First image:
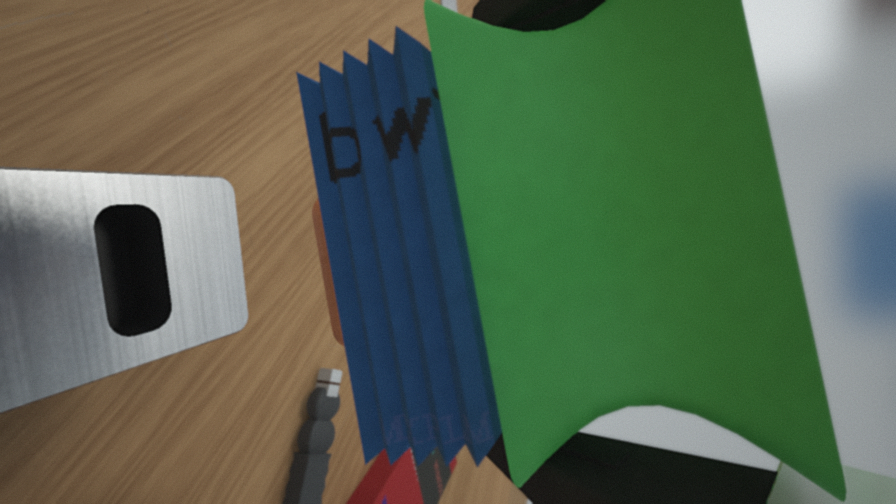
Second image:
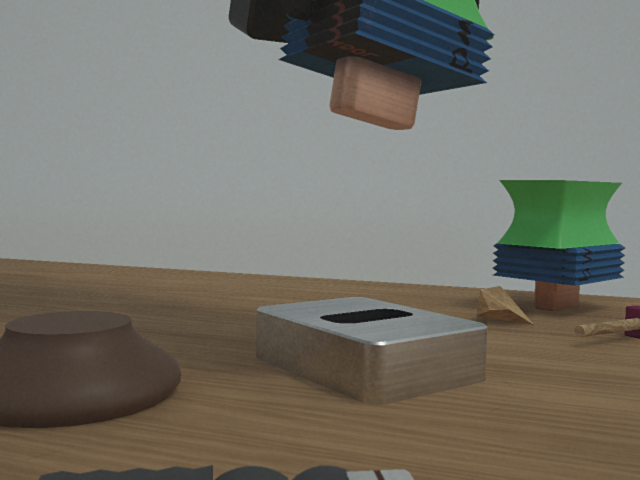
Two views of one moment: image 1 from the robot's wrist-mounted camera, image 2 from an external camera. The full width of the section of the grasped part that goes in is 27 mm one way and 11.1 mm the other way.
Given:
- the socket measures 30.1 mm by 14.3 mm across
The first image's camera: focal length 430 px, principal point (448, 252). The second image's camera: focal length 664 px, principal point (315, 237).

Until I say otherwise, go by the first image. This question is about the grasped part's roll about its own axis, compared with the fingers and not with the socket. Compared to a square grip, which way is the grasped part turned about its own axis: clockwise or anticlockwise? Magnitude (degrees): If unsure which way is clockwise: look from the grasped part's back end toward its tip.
0°
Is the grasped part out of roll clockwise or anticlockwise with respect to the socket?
Clockwise
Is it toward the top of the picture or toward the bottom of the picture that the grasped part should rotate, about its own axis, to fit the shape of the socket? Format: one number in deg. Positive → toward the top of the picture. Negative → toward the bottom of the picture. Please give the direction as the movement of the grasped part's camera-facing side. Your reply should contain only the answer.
-4
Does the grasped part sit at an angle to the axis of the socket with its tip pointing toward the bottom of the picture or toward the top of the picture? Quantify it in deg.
Down, 10°
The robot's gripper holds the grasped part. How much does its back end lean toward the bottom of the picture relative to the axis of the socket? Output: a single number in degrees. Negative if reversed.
-10
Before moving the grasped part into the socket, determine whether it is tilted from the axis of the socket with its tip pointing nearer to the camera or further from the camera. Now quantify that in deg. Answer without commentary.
Further, 1°
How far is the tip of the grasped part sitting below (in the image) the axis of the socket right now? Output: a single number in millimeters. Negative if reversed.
0
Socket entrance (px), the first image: (135, 269)
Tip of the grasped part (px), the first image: (342, 270)
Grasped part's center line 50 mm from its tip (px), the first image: (655, 206)
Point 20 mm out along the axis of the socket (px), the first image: (194, 270)
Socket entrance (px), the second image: (367, 315)
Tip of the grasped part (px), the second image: (371, 119)
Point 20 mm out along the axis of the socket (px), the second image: (368, 249)
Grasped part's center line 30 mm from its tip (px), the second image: (387, 19)
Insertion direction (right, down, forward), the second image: [-0.02, 1.00, 0.07]
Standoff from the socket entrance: 58 mm
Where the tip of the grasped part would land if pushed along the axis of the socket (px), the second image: (367, 315)
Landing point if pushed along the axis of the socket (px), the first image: (135, 269)
